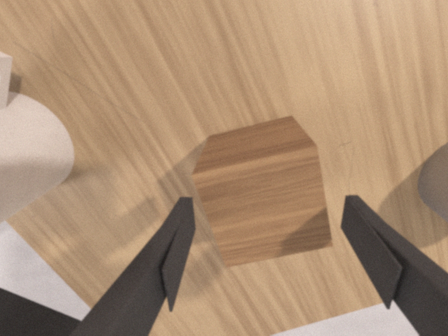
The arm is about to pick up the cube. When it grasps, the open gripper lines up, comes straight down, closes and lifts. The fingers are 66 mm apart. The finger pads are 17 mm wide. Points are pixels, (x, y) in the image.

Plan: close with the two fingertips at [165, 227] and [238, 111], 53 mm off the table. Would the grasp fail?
Yes.
